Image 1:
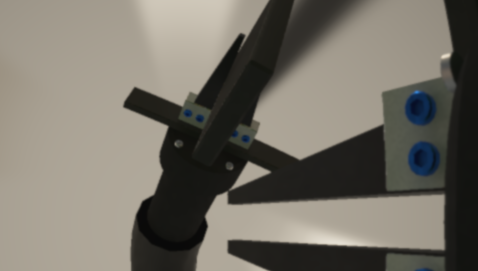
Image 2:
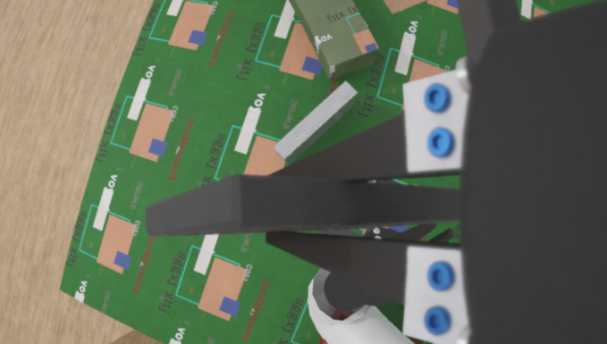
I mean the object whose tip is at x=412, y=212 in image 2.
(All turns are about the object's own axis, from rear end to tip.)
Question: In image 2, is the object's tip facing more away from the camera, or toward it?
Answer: away

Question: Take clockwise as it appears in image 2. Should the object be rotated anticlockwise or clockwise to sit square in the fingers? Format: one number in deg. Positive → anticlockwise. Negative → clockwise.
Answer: -5

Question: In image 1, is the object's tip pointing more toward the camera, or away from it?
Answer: toward
